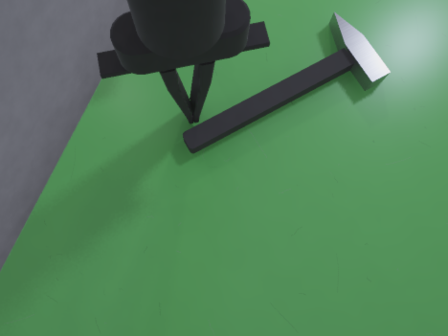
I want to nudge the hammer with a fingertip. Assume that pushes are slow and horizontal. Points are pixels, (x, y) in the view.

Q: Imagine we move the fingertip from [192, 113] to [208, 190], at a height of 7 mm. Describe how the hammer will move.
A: It slides, and turns counterclockwise by about 15° (seen from above).
